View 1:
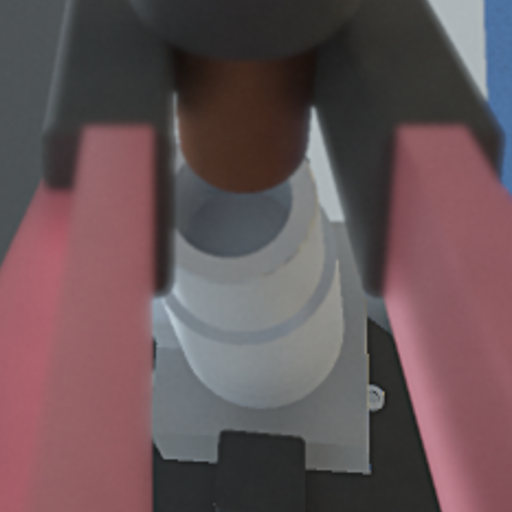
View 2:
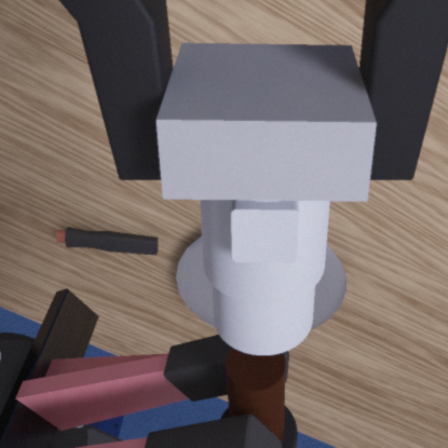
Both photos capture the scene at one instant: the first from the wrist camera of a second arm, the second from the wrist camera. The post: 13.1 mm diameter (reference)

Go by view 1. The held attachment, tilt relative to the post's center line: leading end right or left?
left
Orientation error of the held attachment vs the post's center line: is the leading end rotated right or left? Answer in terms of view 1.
left
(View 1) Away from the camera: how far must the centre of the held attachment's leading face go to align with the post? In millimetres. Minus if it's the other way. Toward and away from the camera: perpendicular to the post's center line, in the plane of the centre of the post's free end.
-2
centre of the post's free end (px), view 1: x=243, y=132
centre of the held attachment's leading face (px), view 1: x=230, y=197
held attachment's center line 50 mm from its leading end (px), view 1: x=267, y=349
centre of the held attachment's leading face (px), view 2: x=263, y=316
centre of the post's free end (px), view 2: x=255, y=363
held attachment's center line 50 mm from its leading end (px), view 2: x=266, y=90
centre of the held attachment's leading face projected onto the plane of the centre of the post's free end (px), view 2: x=263, y=369
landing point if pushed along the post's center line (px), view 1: x=228, y=116
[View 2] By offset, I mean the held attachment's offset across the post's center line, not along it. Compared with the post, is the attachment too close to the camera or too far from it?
Too close
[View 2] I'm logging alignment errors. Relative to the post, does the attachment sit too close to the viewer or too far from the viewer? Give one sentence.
It sits too close to the viewer.
